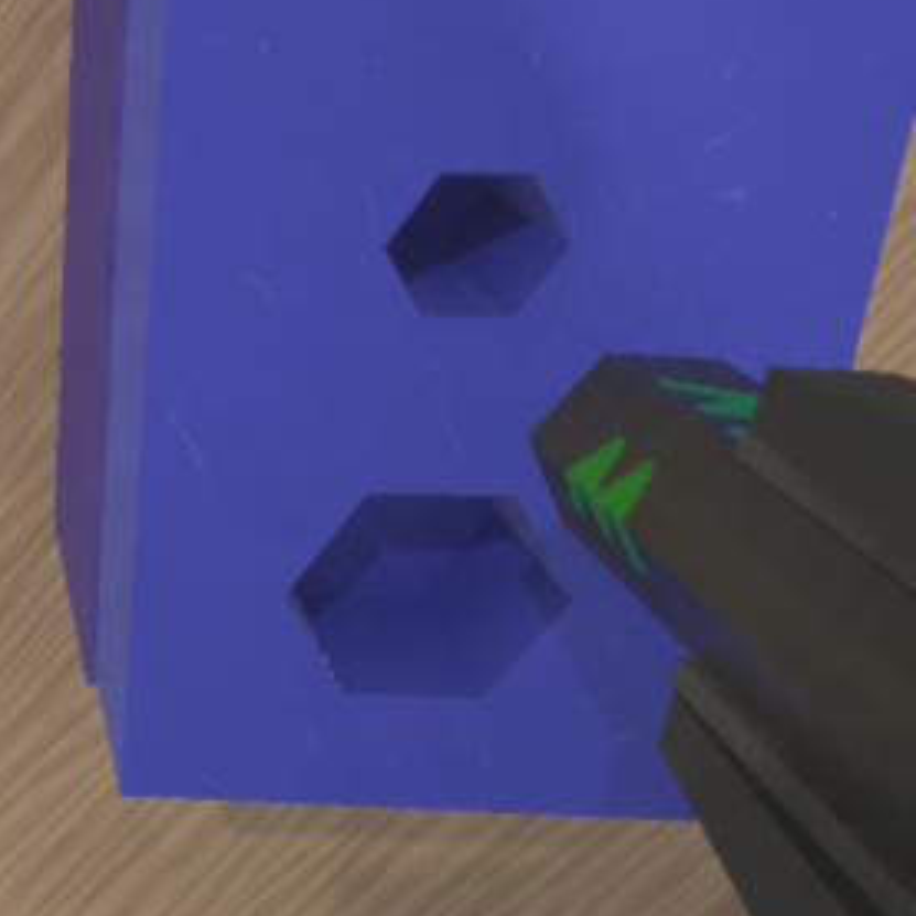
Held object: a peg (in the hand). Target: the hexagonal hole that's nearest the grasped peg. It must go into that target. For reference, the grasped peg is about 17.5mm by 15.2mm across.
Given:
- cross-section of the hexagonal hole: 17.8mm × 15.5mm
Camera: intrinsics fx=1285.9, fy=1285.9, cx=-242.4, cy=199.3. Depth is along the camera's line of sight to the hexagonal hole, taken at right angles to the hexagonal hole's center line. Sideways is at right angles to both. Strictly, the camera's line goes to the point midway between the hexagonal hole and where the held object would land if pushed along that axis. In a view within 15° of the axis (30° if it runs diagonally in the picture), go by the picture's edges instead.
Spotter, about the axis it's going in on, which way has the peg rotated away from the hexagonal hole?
Clockwise

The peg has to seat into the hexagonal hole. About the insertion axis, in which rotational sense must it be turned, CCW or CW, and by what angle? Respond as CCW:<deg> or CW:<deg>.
CCW:4

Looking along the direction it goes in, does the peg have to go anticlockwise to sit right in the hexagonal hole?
Yes

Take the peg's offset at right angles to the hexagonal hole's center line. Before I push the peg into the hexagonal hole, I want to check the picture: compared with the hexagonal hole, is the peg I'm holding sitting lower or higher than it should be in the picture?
lower

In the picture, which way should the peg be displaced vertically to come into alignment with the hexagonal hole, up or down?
Up

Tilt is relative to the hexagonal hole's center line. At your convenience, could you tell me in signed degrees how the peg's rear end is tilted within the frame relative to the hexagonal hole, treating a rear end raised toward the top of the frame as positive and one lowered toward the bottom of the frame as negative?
+3°

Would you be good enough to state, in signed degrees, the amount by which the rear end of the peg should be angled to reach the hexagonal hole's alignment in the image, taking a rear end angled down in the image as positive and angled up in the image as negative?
+3°

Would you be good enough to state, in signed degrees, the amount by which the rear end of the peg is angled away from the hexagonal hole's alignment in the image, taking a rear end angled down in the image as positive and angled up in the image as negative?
-3°

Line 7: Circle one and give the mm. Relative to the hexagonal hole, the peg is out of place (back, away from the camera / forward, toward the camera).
Back, away from the camera, 3.8 mm
